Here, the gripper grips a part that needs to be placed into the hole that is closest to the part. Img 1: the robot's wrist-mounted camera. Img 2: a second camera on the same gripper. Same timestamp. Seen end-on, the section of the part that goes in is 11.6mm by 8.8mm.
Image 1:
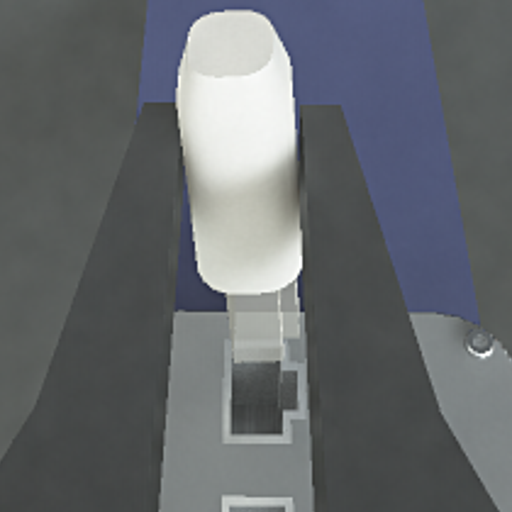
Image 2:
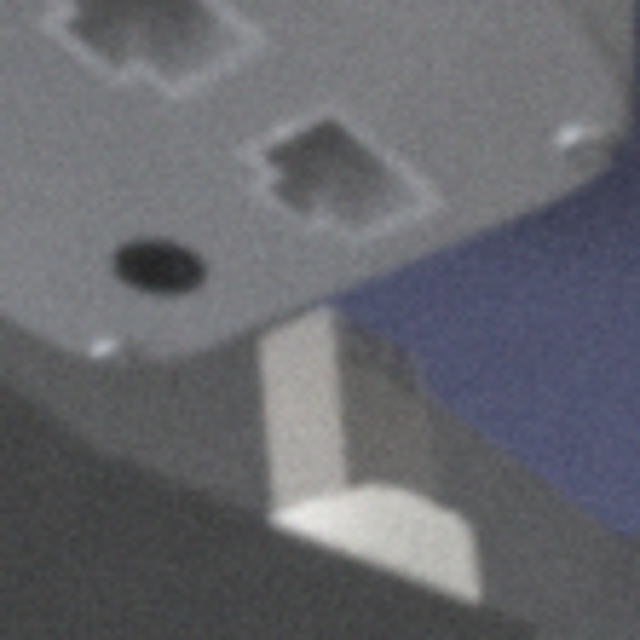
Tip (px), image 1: (258, 323)
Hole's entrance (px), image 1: (256, 389)
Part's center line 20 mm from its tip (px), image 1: (247, 216)
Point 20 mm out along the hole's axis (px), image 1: (259, 305)
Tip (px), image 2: (343, 346)
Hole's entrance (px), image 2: (345, 178)
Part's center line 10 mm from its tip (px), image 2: (355, 469)
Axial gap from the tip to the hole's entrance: 14 mm
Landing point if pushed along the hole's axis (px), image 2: (353, 187)
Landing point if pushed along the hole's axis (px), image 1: (257, 381)

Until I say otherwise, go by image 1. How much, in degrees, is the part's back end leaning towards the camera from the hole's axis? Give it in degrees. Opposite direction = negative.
-6

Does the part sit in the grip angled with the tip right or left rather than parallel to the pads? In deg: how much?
5° right

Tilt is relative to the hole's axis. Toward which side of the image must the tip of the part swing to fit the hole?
Left

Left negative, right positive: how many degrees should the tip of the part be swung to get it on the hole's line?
-5°

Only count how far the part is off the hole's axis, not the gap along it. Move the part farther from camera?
No

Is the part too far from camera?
Yes

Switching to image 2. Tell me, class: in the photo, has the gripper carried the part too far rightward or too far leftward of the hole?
It has carried it too far rightward.

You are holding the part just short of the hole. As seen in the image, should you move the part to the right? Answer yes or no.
No
